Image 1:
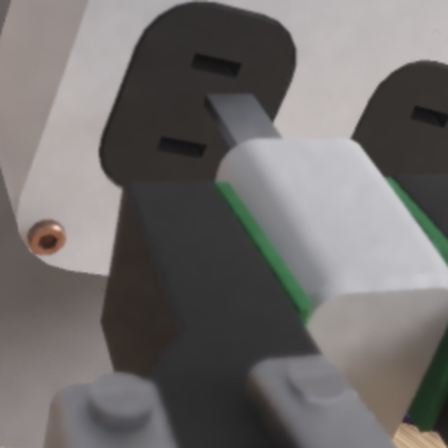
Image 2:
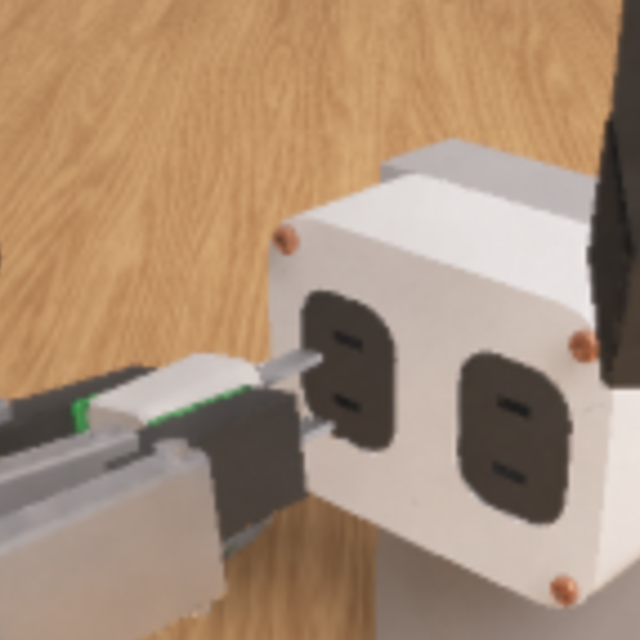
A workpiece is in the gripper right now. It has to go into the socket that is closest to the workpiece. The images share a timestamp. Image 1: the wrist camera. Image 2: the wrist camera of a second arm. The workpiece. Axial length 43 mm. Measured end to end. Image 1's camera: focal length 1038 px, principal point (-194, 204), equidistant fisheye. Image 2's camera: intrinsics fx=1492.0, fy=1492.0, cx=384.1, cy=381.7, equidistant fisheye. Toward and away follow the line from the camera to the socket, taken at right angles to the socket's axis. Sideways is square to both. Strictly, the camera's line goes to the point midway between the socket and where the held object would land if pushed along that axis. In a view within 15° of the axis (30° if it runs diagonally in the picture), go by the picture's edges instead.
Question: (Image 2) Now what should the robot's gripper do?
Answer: Turn the workpiece 12° clockwise, as seen from its back end. Then guide it straight in.
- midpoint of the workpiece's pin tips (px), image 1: (217, 141)
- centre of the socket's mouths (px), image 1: (198, 107)
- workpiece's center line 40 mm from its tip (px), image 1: (343, 366)
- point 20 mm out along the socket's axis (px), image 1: (251, 195)
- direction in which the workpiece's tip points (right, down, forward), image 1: [-0.01, -0.58, 0.81]
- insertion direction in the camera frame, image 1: [-0.01, -0.58, 0.81]
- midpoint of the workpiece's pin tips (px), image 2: (316, 388)
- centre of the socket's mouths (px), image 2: (346, 372)
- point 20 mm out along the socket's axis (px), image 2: (267, 410)
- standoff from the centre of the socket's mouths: 8 mm
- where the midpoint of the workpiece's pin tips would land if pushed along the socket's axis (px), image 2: (346, 373)
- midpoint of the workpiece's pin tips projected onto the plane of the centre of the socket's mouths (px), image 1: (197, 109)
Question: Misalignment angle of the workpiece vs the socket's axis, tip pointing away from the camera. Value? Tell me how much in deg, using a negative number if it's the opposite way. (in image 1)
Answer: 0
